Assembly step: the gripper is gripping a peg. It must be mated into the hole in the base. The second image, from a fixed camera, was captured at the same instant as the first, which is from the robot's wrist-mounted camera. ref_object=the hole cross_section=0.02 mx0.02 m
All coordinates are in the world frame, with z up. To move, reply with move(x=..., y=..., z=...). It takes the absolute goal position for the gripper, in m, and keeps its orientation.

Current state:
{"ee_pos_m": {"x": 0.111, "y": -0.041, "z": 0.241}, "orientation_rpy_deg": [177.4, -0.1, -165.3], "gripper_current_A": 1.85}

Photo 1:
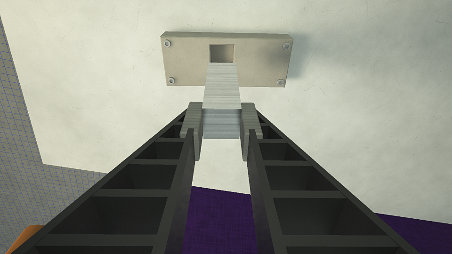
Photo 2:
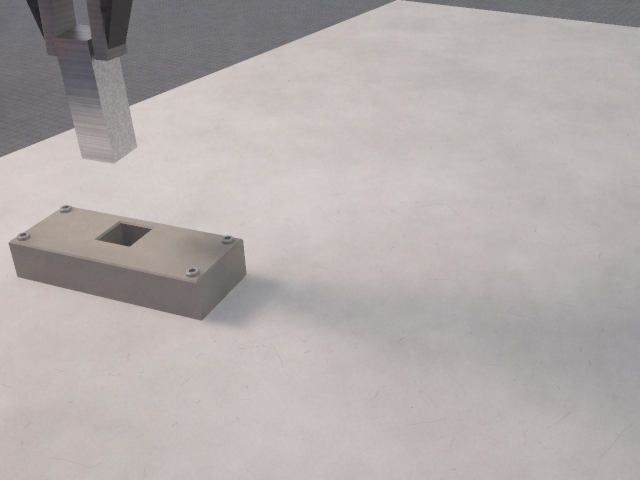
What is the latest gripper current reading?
1.85 A
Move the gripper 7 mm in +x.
move(x=0.118, y=-0.041, z=0.241)
